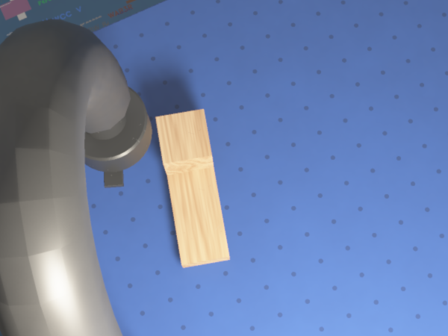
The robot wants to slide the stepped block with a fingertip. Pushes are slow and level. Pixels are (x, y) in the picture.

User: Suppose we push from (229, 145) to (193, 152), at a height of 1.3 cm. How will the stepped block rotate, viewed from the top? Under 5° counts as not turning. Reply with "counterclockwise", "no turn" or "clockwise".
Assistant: counterclockwise
